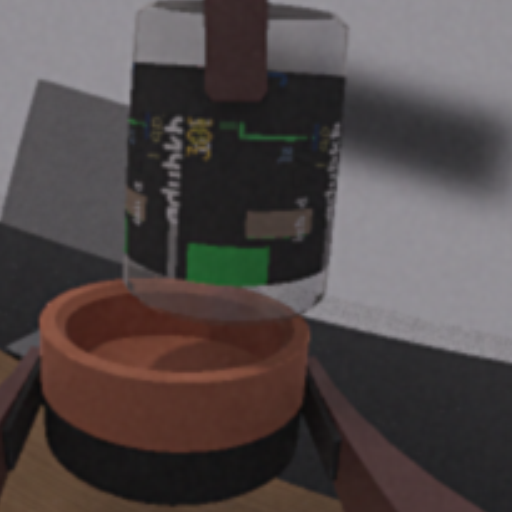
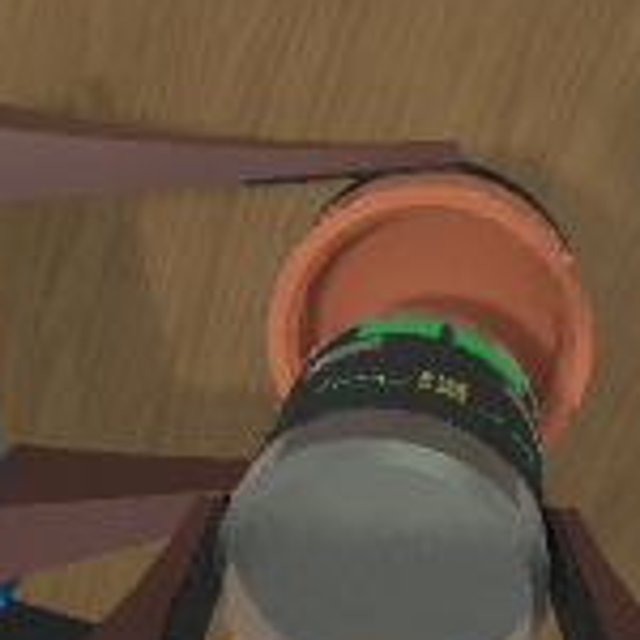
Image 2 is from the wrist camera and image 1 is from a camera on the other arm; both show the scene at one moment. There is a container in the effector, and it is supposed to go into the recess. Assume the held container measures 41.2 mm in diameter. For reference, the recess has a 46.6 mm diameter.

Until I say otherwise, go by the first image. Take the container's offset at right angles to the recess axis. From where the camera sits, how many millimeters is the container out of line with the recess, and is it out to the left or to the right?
10 mm, to the right
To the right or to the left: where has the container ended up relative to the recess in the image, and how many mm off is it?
To the right, 10 mm
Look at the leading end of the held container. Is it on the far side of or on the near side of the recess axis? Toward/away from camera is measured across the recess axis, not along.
near side
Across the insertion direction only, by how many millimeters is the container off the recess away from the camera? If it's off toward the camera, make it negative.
-3 mm
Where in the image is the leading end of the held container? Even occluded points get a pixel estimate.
(224, 289)
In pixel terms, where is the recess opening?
(174, 319)
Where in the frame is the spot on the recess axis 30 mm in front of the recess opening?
(181, 181)
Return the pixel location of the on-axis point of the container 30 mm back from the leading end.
(233, 145)
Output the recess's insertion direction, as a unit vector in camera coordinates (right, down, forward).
[-0.07, 1.00, 0.06]
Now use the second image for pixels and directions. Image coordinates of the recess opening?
(428, 347)
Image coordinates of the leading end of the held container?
(414, 419)
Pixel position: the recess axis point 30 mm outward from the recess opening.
(420, 414)
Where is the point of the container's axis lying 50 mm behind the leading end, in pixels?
(382, 571)
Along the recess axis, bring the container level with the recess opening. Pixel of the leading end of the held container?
(416, 400)
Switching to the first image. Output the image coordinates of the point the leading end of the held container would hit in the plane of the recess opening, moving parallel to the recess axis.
(222, 326)
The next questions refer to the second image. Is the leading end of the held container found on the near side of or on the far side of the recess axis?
far side
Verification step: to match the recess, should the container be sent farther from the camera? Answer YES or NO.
NO
